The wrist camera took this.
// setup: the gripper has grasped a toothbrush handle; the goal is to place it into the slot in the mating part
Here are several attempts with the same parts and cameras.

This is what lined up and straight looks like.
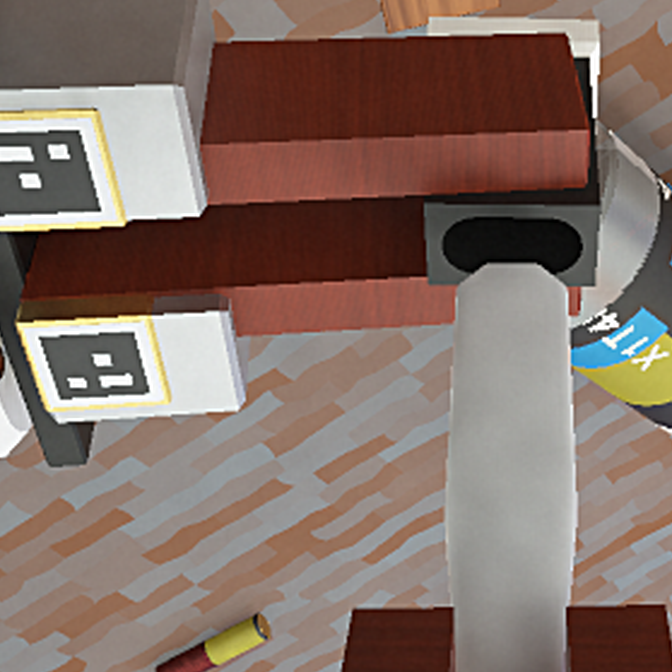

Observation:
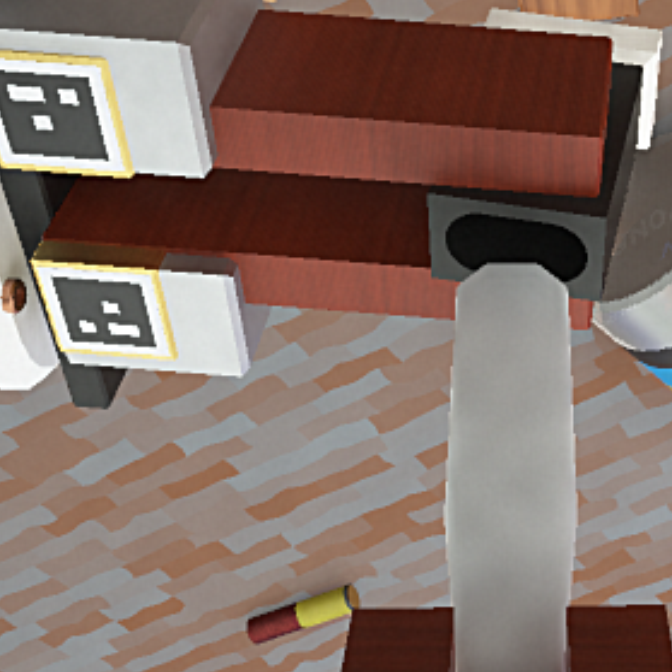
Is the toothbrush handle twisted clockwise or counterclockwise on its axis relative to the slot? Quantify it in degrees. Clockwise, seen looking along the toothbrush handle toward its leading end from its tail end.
0°

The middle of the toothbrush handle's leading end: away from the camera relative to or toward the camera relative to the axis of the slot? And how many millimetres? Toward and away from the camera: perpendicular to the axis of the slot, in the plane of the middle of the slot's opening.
3 mm away
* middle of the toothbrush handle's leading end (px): (512, 273)
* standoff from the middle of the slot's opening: 1 mm

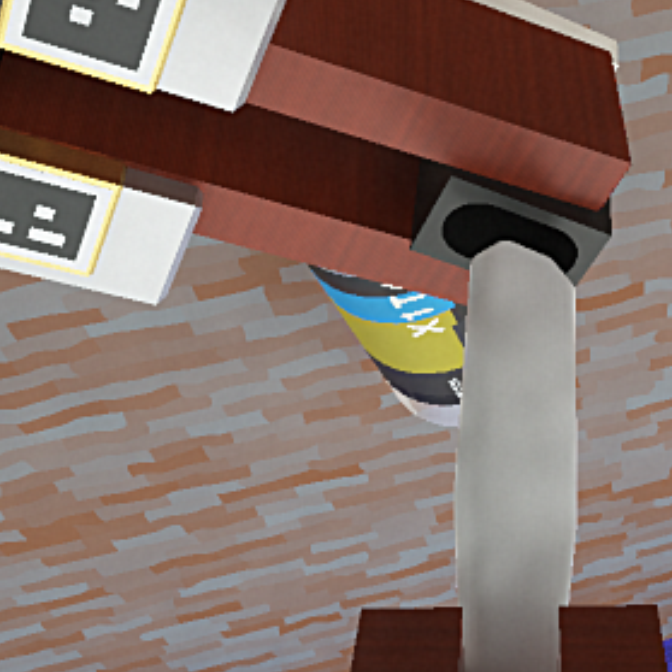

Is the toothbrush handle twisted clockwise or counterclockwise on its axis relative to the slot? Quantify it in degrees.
3° clockwise

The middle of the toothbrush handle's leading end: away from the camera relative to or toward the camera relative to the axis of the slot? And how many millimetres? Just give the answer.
2 mm toward
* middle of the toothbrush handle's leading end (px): (523, 257)
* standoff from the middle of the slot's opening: 5 mm

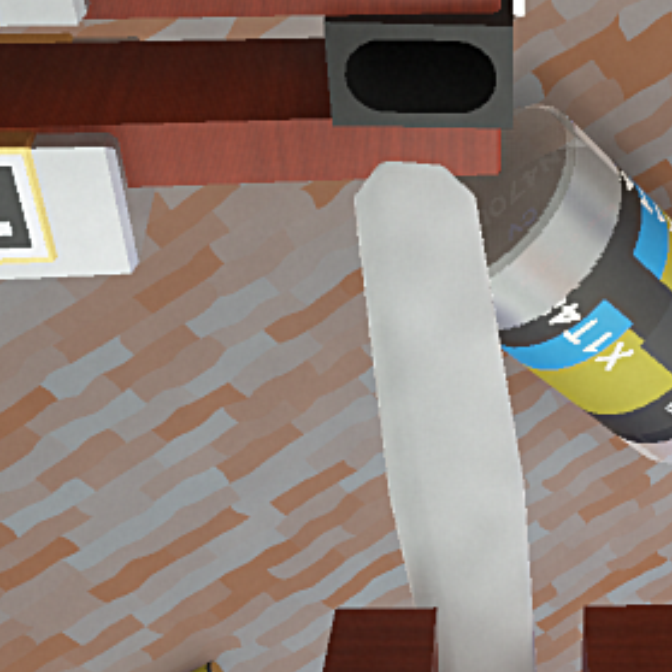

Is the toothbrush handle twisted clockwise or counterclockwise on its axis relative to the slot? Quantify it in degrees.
18° clockwise

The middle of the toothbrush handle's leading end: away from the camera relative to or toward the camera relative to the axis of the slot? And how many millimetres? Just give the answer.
4 mm away
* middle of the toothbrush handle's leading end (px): (411, 171)
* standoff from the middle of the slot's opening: 16 mm
